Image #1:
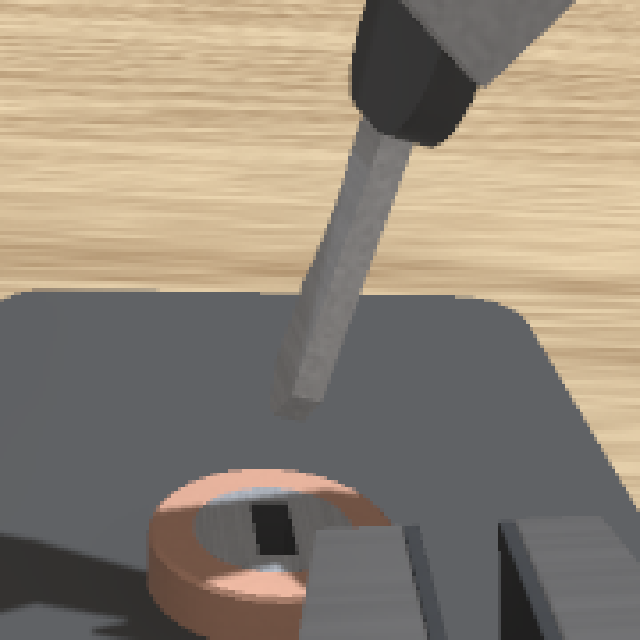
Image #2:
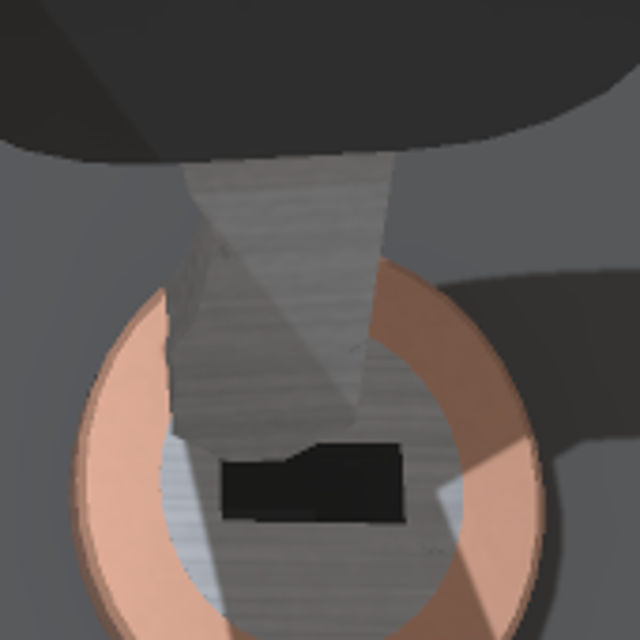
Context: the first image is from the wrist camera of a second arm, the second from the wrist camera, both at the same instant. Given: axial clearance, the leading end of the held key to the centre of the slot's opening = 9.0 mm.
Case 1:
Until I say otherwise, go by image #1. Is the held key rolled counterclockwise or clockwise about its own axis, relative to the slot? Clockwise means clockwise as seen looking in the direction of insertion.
Counterclockwise
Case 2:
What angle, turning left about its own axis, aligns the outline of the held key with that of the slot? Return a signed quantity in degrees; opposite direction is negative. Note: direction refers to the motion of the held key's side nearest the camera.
3
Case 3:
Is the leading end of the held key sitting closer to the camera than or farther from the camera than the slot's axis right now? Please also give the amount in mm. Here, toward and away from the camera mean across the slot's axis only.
3.8 mm farther
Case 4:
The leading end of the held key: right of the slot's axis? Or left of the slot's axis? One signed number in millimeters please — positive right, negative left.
0.4
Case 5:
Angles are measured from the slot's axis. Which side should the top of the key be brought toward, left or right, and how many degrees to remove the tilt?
Left, 14°
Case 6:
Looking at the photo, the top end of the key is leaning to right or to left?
right
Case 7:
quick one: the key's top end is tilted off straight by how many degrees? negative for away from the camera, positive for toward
-7°
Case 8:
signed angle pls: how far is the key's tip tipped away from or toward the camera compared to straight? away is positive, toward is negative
-7°
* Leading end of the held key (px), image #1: [286, 413]
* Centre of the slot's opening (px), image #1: [273, 528]
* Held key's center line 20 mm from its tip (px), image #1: [365, 190]
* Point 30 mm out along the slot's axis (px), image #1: [297, 190]
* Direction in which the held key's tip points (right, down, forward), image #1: [-0.32, 0.90, 0.30]
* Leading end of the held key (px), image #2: [255, 429]
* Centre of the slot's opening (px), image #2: [312, 482]
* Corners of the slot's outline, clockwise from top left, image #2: [219, 440], [401, 444], [405, 524], [221, 521]
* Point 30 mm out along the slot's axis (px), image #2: [446, 369]
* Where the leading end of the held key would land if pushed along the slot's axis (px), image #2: [228, 458]
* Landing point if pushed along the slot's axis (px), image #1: [279, 505]
